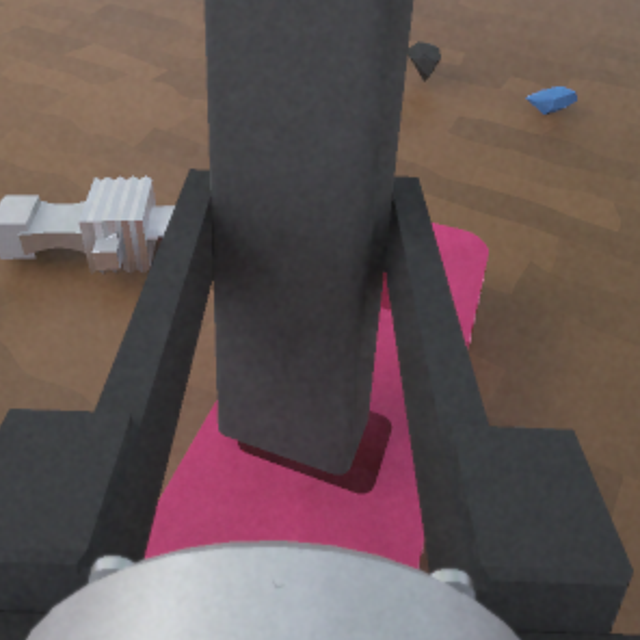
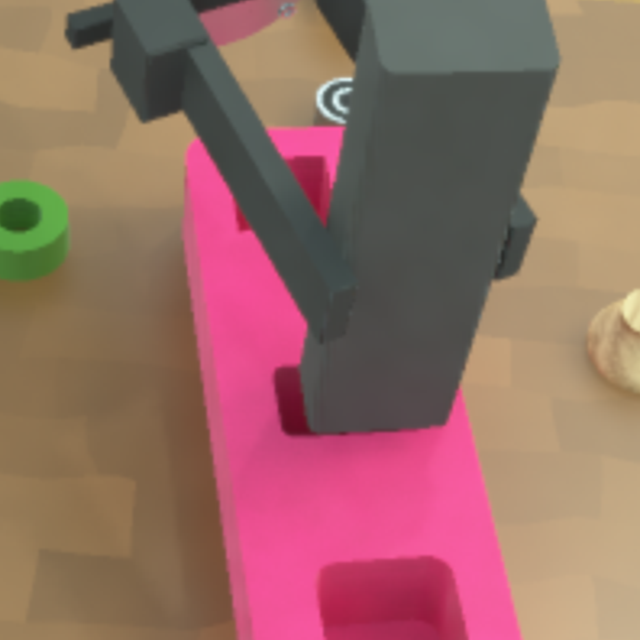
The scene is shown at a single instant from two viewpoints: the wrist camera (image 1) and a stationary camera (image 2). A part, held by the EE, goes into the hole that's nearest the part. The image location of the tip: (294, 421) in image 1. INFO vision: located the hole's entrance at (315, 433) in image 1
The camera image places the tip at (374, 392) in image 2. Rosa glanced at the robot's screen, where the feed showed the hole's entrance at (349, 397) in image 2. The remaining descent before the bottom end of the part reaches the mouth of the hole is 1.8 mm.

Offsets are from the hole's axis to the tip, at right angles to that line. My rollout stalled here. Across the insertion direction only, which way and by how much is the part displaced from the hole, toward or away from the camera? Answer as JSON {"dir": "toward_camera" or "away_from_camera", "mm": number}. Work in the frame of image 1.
{"dir": "away_from_camera", "mm": 2.6}

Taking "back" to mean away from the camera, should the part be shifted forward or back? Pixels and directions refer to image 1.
forward

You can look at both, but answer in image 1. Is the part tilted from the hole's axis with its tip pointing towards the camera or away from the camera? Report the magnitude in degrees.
Towards, 7 degrees

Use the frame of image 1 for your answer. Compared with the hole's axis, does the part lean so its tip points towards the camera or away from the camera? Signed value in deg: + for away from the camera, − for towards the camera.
-7

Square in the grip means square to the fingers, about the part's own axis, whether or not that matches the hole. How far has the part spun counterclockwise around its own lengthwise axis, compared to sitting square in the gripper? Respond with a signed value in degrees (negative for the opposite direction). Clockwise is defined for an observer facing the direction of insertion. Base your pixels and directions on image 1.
-20

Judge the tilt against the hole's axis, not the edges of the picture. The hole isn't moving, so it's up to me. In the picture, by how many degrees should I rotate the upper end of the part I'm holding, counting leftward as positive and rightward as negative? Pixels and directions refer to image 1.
2°

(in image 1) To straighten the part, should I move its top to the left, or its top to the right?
Top to the left

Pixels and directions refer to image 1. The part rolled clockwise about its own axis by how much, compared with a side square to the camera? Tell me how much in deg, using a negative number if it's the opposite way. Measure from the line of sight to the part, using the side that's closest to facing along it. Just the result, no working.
+20

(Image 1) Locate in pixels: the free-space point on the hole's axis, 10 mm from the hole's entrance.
(316, 411)

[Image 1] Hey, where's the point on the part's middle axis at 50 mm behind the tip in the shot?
(299, 280)

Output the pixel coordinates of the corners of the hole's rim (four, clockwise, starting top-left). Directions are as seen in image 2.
(270, 366), (413, 357), (429, 429), (282, 438)

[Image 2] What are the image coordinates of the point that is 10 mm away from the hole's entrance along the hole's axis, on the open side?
(352, 373)

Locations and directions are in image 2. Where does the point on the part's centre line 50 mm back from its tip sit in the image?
(400, 285)

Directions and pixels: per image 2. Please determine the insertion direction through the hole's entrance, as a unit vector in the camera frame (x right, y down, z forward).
[-0.08, 0.65, 0.76]

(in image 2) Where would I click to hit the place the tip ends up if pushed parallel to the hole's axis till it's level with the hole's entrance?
(373, 396)

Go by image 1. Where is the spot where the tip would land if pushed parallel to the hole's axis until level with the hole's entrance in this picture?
(294, 425)
